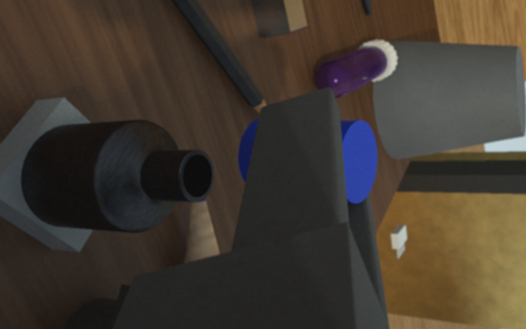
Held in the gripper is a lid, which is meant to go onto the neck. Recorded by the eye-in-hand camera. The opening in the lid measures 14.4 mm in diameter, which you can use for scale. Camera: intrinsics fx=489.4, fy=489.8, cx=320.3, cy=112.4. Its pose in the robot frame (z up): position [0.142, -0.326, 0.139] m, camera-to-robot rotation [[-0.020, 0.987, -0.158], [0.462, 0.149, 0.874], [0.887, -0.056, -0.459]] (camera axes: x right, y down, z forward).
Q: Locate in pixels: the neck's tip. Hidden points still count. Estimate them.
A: (198, 175)
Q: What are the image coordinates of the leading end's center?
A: (261, 153)
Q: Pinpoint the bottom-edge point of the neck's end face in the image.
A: (197, 202)
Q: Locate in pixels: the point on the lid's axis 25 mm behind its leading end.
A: (354, 161)
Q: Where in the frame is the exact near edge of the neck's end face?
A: (179, 176)
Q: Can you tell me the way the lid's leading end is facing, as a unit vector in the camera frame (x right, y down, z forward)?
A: [-0.85, -0.02, 0.52]
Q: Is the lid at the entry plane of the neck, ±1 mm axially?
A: No
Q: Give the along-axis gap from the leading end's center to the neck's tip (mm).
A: 13.7 mm
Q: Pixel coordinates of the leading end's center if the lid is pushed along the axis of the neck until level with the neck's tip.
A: (216, 154)
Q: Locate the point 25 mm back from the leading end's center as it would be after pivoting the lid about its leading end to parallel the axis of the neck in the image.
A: (357, 151)
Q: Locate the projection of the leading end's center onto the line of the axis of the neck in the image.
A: (244, 175)
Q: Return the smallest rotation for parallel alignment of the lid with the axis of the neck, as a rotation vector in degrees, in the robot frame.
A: [-4, -5, 0]
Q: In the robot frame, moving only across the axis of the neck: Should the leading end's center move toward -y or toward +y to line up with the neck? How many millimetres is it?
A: -y, 6.4 mm
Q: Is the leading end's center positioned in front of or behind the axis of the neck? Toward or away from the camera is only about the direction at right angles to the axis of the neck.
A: Behind
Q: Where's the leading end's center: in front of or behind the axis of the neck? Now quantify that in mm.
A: Behind, 6.7 mm
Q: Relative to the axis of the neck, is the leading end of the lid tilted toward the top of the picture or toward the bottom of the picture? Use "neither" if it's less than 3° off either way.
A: Up
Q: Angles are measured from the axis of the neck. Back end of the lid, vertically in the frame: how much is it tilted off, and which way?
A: 5°, down
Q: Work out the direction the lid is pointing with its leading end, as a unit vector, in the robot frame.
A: [-0.08, 0.06, -0.99]
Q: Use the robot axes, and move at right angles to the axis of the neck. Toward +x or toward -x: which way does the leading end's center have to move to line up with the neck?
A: +x
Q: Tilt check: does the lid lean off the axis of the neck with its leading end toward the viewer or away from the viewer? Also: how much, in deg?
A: Away, 4°
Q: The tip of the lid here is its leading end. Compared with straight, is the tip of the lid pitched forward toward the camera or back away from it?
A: The tip is pitched back away from the camera.
